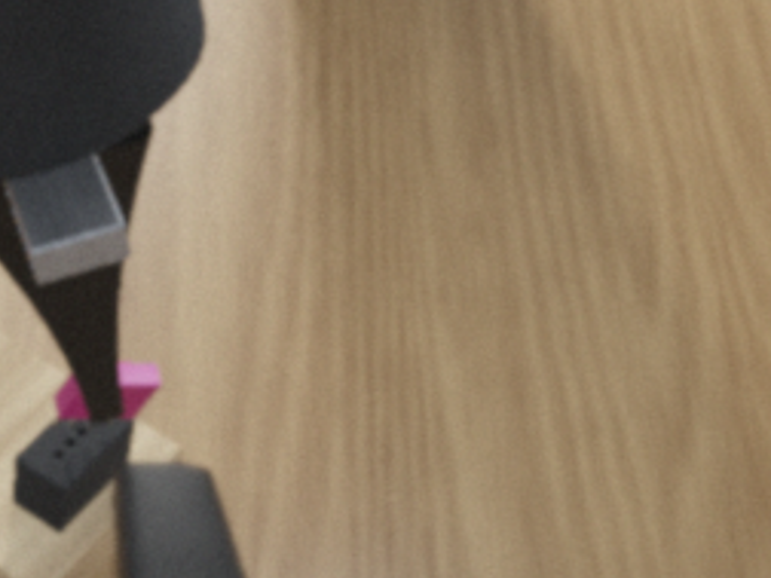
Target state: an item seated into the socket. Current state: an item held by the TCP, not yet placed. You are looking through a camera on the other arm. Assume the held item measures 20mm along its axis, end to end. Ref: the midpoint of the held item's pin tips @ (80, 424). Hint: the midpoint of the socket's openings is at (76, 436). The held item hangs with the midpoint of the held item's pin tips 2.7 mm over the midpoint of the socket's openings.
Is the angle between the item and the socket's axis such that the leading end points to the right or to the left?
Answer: Left
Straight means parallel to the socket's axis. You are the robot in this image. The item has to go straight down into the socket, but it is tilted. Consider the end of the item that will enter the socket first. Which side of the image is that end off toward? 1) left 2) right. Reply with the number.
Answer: 1
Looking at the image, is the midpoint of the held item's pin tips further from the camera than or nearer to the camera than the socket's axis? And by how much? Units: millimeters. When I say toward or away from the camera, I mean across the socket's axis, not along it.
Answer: Further, 0.9 mm
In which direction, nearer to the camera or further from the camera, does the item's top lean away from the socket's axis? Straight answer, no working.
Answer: Nearer
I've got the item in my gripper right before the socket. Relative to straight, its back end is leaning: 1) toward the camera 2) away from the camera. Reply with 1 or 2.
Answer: 1
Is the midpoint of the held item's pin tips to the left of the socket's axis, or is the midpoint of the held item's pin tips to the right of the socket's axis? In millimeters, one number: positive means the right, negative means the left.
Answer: 0.5
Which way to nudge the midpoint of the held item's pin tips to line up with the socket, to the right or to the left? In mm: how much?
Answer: Left, 0.5 mm
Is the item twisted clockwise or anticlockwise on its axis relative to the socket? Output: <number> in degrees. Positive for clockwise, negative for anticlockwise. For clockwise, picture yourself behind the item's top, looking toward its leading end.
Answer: 40
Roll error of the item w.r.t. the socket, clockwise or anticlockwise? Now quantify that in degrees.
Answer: Clockwise, 40 degrees
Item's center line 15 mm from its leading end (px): (110, 386)
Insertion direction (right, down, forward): [-0.02, 0.65, 0.76]
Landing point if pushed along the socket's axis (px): (79, 433)
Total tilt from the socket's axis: 19 degrees
